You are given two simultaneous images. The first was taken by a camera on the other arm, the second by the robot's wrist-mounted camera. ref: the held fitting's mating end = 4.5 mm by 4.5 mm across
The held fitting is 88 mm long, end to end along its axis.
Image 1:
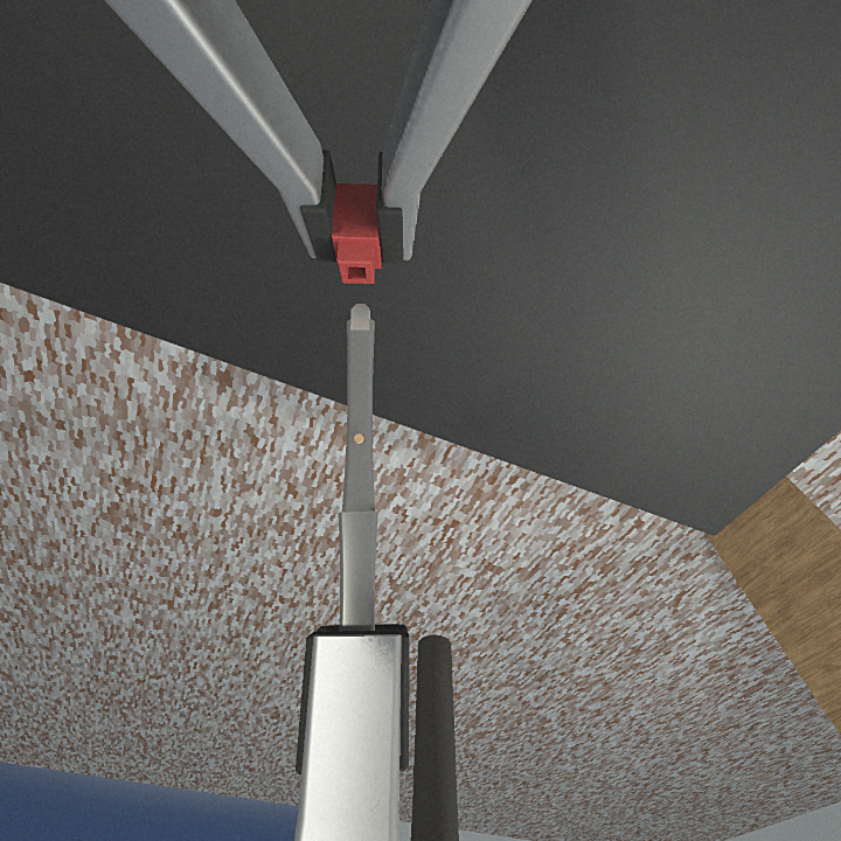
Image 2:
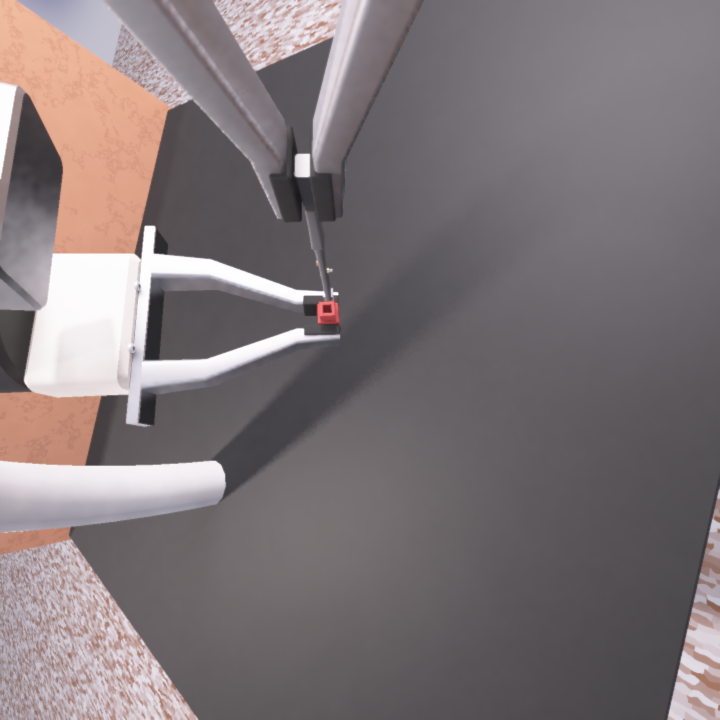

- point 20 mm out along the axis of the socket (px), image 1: (351, 343)
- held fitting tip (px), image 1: (361, 305)
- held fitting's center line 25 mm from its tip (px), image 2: (324, 275)
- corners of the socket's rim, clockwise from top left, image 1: (345, 267), (364, 267), (366, 280), (348, 279)
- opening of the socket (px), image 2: (327, 308)
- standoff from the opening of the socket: 8.2 mm
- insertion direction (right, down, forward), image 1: [0.00, -0.94, 0.35]
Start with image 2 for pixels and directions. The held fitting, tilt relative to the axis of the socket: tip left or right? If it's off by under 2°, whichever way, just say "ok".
ok
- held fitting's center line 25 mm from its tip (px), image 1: (360, 397)
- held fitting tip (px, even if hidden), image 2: (329, 299)
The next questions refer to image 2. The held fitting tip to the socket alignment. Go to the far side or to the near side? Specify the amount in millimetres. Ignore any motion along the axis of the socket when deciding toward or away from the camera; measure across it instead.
1.1 mm to the near side
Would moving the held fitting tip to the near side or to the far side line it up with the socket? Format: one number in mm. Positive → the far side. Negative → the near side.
-1.1
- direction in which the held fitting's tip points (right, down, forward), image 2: [0.00, 0.29, 0.96]
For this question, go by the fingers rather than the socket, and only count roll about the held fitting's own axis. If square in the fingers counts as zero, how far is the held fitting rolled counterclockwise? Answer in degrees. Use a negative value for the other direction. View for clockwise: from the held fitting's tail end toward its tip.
0
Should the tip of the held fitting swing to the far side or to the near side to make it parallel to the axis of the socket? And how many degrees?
2° to the far side
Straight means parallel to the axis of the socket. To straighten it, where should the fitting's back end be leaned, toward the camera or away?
It should be leaned toward the camera.
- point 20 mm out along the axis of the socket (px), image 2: (323, 292)
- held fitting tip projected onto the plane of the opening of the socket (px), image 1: (362, 278)
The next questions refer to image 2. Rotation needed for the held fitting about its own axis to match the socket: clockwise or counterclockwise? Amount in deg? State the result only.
2° counterclockwise
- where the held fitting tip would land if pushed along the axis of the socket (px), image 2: (330, 306)
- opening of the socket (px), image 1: (356, 273)
